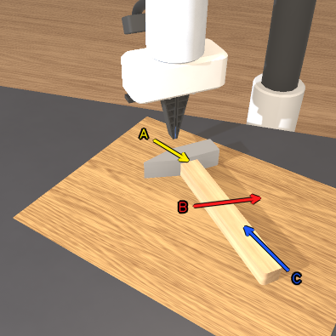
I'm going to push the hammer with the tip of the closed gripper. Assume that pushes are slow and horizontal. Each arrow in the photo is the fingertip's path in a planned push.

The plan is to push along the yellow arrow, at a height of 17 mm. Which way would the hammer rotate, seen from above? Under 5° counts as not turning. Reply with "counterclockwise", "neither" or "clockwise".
neither
